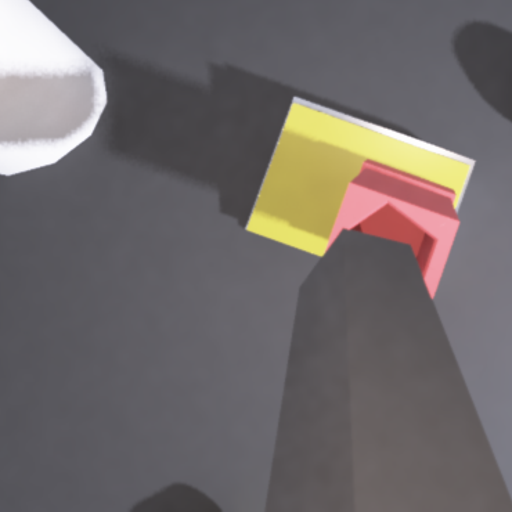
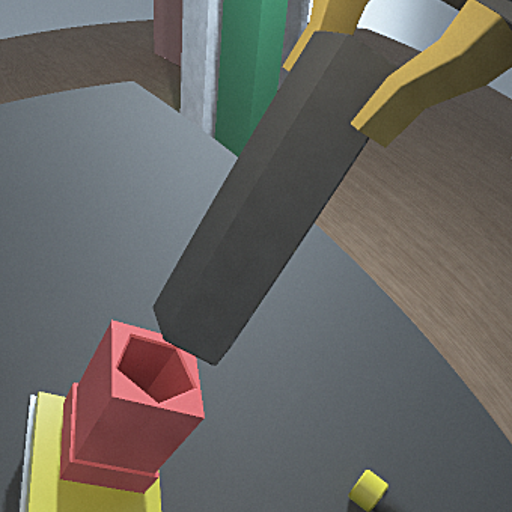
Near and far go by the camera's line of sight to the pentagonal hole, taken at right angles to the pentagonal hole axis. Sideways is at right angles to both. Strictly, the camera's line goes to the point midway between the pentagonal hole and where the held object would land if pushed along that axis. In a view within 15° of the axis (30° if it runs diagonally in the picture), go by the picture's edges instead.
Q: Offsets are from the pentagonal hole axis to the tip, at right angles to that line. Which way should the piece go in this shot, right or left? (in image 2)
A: It should go left.
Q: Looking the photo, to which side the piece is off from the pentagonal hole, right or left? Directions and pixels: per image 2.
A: Right
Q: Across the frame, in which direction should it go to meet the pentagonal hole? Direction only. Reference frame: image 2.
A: left
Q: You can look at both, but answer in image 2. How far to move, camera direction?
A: 3.6 mm away from the camera.
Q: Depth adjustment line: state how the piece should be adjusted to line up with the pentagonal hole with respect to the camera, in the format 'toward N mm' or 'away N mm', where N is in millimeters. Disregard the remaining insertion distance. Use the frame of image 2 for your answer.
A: away 3.6 mm
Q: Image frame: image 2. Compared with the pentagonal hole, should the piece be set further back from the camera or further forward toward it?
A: Further back
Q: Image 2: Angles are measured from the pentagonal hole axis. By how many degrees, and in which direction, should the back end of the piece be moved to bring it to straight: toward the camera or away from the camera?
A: 13°, toward the camera
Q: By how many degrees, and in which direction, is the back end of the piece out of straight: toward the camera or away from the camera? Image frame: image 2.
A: 13°, away from the camera
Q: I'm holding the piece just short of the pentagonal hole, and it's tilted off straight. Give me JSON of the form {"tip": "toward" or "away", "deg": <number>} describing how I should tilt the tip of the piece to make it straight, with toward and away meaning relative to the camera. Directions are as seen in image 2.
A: {"tip": "away", "deg": 13}
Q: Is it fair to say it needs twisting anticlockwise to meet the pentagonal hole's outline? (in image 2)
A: No
